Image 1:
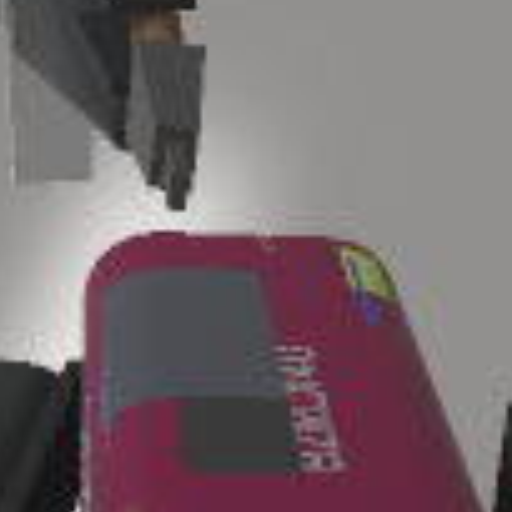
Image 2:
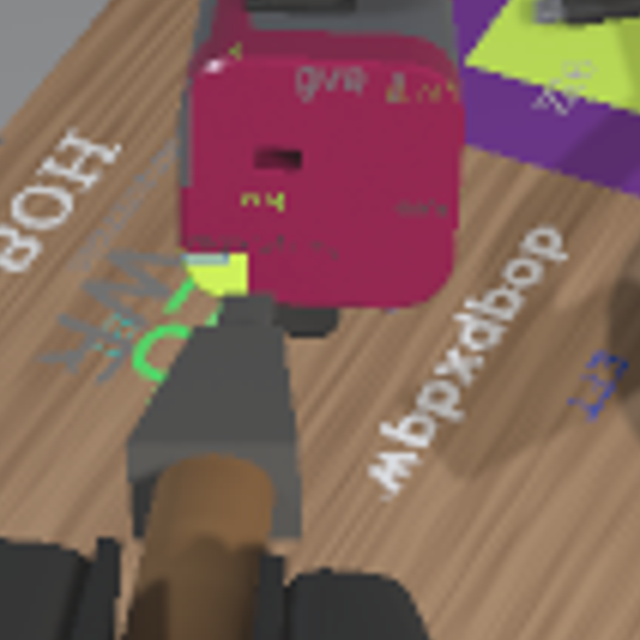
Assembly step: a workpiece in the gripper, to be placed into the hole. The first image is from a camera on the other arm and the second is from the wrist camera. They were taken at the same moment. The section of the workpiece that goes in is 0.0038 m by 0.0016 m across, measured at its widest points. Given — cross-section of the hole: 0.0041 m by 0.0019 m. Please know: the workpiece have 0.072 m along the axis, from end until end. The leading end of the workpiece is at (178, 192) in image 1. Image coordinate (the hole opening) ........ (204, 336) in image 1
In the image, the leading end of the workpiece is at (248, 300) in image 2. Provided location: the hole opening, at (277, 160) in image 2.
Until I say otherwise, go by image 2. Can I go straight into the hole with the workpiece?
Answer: No. Turn the workpiece 4° clockwise, as seen from its tail end. Shift the workpiece 1 mm to the right and 1 mm further from the camera. Then push it straight in.
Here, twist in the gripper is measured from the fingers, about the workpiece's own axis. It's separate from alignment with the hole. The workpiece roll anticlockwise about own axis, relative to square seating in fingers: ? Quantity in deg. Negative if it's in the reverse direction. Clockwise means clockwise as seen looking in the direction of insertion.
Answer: 7
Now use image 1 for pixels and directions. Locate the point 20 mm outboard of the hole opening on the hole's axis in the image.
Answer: (190, 238)
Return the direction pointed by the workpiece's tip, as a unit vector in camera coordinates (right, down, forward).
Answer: [0.15, 0.46, -0.88]
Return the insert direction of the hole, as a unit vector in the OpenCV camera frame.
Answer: [0.14, 0.43, -0.89]
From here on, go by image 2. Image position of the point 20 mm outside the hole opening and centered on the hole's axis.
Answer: (268, 262)
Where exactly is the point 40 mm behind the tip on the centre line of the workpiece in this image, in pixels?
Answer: (194, 609)
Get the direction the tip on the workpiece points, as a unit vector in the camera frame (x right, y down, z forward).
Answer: [0.04, -0.52, 0.85]
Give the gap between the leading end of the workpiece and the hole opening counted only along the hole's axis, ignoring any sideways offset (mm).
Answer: 28 mm
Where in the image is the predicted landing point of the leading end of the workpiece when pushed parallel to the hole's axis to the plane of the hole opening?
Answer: (264, 152)
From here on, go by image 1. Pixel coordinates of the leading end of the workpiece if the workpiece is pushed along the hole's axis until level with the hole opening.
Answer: (195, 322)
